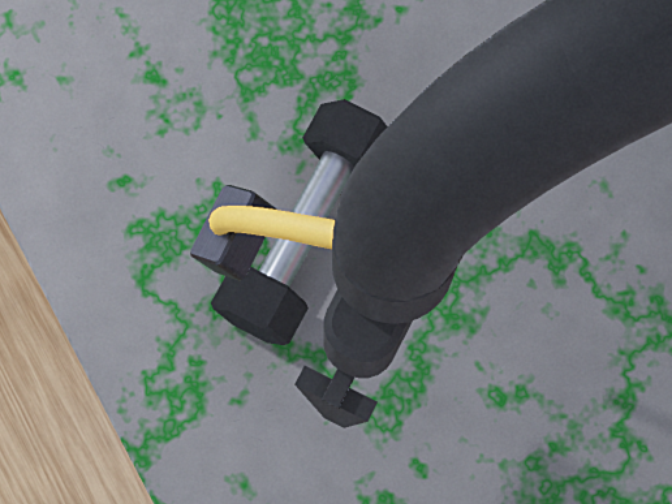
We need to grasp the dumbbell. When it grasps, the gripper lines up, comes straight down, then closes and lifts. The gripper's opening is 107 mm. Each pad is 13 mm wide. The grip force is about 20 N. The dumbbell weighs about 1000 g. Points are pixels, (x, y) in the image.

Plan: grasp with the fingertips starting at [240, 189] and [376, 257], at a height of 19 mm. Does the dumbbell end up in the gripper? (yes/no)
yes
